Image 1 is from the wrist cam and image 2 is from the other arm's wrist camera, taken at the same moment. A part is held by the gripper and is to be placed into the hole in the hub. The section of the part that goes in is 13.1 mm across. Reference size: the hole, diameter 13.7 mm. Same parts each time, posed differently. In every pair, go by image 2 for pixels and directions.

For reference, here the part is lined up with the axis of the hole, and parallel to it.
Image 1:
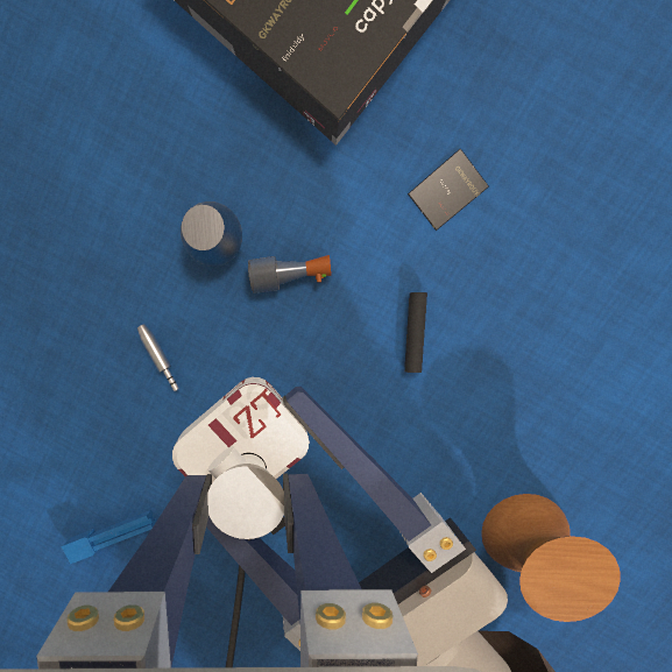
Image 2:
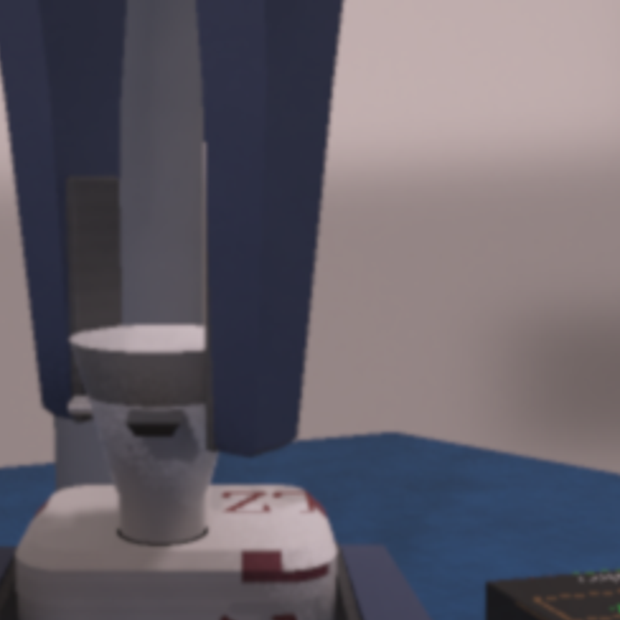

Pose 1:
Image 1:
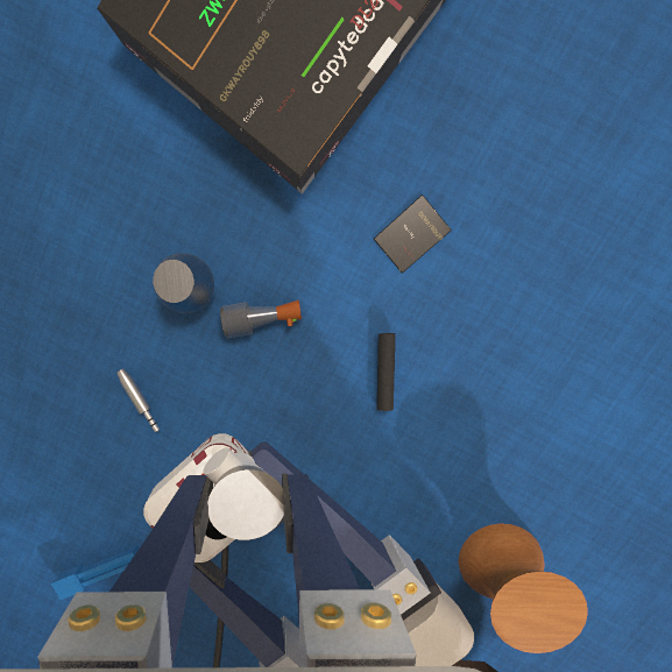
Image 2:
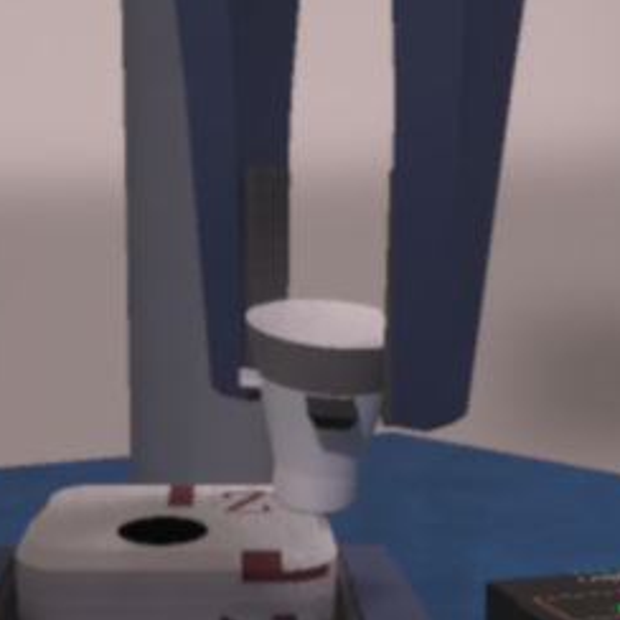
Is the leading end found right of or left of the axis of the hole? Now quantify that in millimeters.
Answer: 23.2 mm right
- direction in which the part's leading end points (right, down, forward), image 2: [-0.07, 0.94, 0.35]

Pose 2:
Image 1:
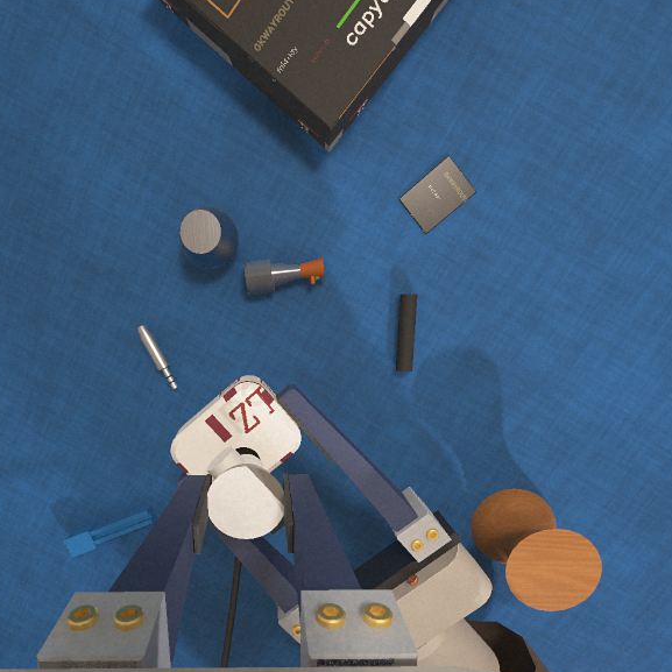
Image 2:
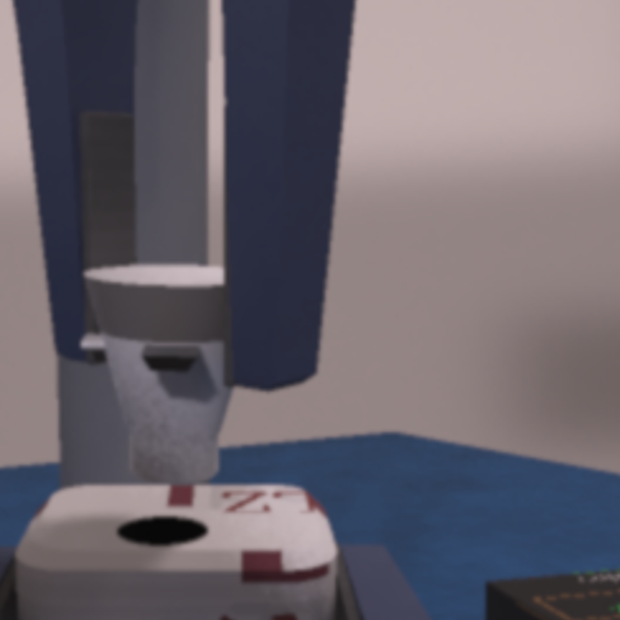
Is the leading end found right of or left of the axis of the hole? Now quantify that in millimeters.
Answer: 1.7 mm right
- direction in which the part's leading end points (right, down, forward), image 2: [-0.02, 0.97, 0.23]

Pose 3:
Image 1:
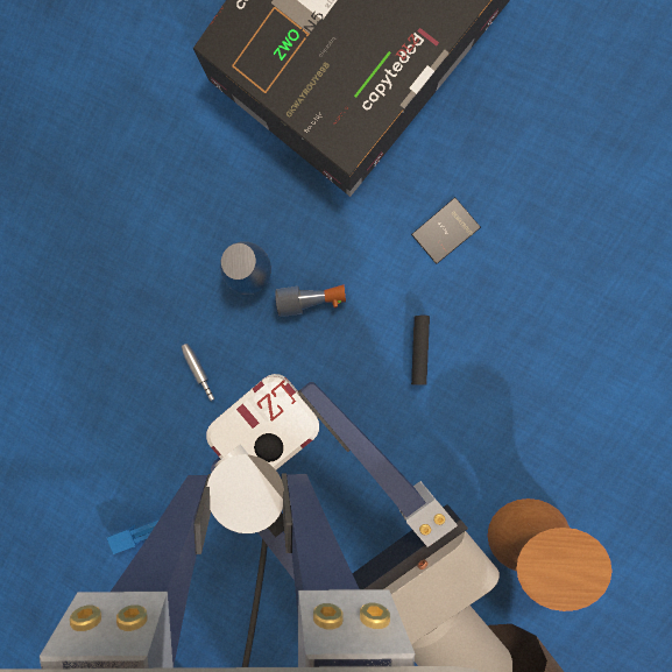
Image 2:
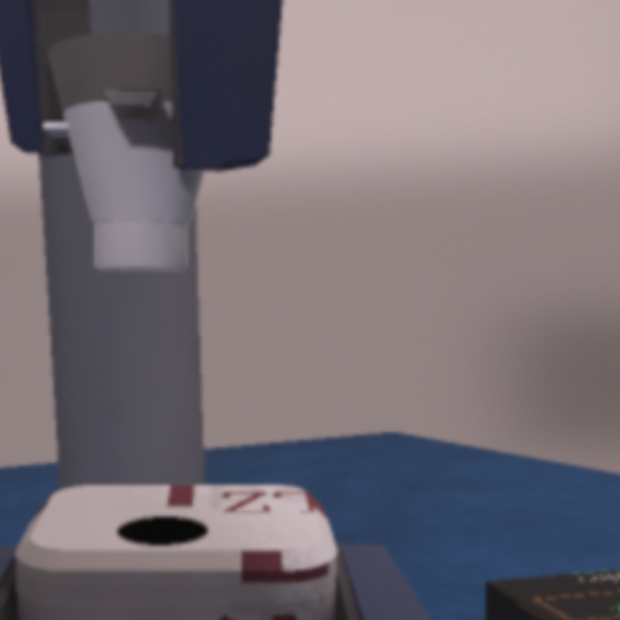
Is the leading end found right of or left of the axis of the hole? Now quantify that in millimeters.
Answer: 2.6 mm left
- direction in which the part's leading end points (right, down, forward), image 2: [-0.01, 1.00, 0.07]
